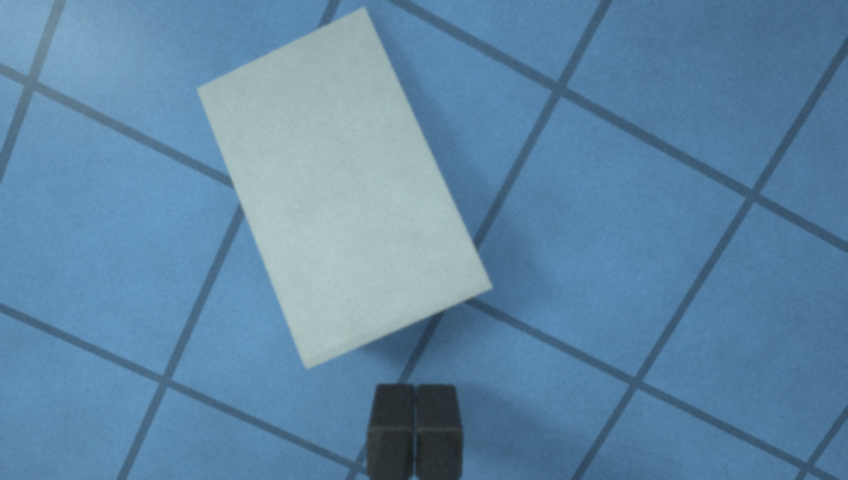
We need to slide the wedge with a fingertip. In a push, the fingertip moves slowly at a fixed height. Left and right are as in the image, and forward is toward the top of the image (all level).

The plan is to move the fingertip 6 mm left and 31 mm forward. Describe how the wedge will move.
It slides along with almost no turn.
